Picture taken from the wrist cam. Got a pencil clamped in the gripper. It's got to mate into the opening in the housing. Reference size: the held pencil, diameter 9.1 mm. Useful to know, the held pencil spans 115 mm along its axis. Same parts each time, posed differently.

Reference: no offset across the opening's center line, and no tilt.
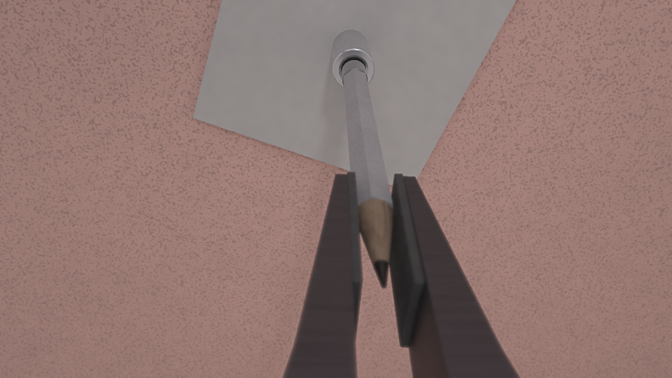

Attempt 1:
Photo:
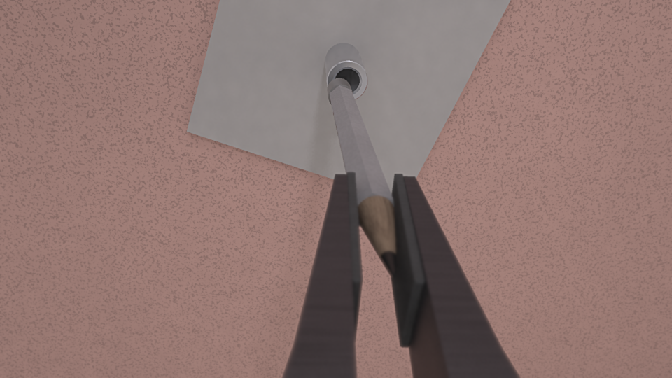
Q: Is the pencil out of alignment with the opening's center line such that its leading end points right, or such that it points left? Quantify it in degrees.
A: 2.3° left
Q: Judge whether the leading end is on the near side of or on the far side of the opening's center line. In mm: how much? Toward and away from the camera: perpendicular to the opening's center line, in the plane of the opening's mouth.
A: 2 mm to the far side
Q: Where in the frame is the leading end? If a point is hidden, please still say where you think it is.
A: (338, 89)

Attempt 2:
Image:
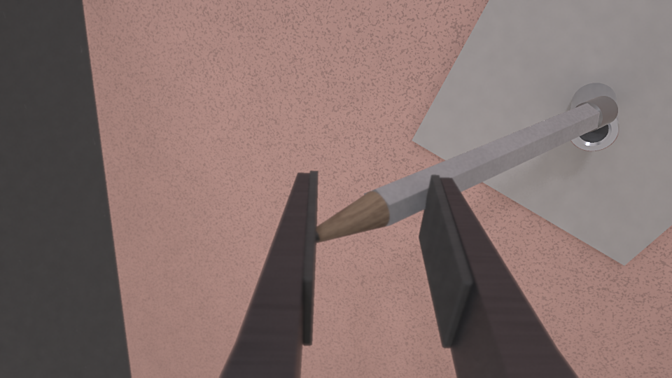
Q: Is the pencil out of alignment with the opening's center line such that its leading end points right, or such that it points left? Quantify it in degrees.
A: 26.1° right
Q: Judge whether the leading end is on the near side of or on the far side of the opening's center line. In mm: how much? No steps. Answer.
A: 12 mm to the near side
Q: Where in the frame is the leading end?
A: (604, 109)

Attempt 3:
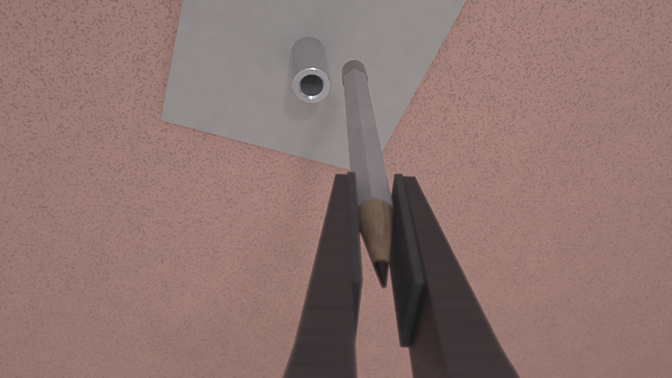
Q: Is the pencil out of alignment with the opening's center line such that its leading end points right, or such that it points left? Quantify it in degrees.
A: 2.9° right
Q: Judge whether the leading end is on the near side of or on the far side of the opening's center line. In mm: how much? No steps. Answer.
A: 9 mm to the near side
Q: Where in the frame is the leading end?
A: (353, 71)

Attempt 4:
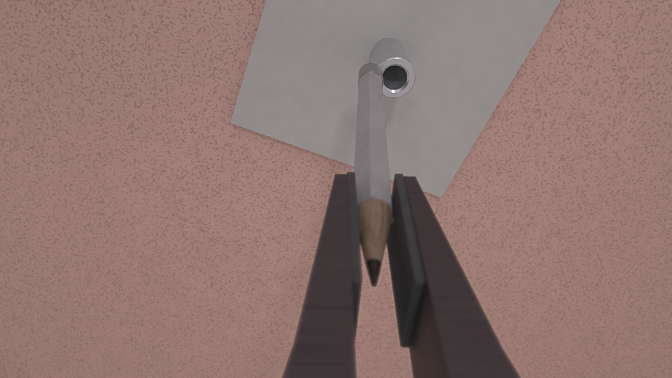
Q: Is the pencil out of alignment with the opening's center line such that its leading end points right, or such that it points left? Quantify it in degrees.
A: 2.4° right
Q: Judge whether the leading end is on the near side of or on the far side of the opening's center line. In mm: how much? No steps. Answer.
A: 5 mm to the near side
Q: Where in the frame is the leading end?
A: (370, 74)
